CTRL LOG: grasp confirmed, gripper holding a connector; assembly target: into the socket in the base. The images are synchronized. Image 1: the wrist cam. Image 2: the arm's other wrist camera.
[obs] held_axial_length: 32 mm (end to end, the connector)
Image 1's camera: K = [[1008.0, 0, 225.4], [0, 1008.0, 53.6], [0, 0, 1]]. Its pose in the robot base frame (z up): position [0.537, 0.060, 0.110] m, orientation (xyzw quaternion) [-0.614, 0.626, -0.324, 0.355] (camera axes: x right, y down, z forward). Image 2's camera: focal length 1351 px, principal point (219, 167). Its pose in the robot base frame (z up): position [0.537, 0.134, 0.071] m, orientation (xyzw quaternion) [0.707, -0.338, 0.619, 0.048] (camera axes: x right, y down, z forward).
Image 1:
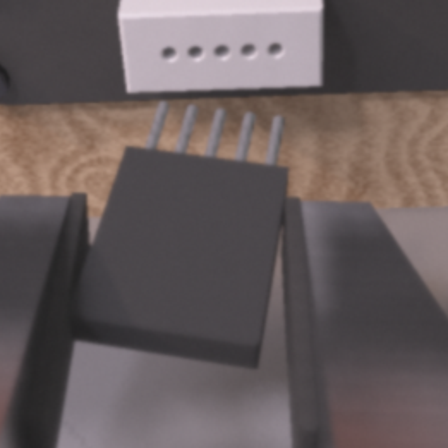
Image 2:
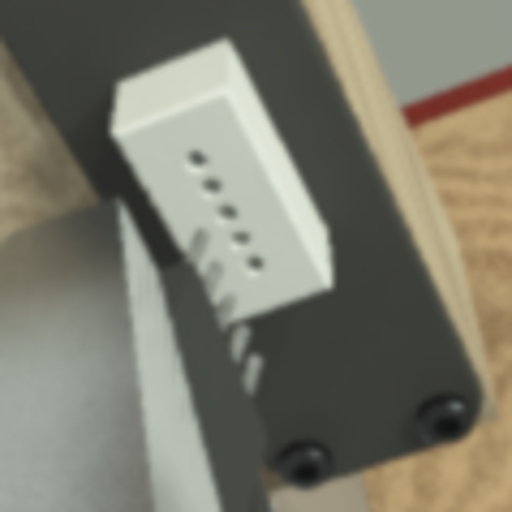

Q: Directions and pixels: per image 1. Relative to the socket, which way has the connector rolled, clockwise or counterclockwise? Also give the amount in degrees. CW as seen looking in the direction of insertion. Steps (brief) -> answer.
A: Across its tip, its midline runs from (158, 104) to (284, 120)
Matched to the socket, that would run from (159, 108) to (284, 117)
So it's rolled about 4° clockwise
Answer: 4° clockwise
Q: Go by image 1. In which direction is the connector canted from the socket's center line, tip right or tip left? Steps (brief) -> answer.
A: Tip at (221, 112)
30 mm back along its center line: (167, 323)
If it were straight, that would be at (218, 298)
The difference has a component of 50.9 px left
At about 10.4 px/mm, that's 50.9 / 10.4 = 4.9 mm
Its back end leans asin(4.9 / 30) = 9° that way, so its tip points right
Answer: right
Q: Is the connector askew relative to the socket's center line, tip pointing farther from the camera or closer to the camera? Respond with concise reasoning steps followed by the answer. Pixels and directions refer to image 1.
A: Tip at (221, 112)
30 mm back along its center line: (167, 323)
If it were straight, that would be at (218, 298)
The difference has a component of 30.4 px farther from the camera
At about 7.33 px/mm, that's 30.4 / 7.33 = 4.1 mm
Its back end leans asin(4.1 / 30) = 8° that way, so its tip points closer to the camera
Answer: closer
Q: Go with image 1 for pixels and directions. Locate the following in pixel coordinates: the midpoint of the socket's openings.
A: (222, 52)
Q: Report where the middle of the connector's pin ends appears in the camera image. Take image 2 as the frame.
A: (228, 299)
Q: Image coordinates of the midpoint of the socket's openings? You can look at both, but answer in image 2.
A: (226, 214)
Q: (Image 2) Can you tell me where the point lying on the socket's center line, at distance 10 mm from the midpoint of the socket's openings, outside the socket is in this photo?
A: (226, 274)
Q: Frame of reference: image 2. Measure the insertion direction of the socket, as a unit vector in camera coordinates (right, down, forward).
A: [0.01, -0.54, 0.84]
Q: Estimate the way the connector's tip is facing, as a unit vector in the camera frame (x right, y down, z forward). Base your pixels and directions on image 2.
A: [0.19, -0.44, 0.88]
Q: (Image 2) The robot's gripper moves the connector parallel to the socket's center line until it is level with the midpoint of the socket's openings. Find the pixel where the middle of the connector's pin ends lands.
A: (228, 213)
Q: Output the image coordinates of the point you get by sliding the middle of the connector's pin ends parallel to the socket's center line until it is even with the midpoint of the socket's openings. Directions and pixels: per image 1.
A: (222, 50)
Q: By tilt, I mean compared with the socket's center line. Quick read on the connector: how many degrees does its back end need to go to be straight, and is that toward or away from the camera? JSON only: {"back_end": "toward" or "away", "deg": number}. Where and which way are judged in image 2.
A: {"back_end": "away", "deg": 6}
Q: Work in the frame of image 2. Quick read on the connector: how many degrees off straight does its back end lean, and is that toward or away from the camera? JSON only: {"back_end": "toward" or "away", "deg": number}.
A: {"back_end": "toward", "deg": 6}
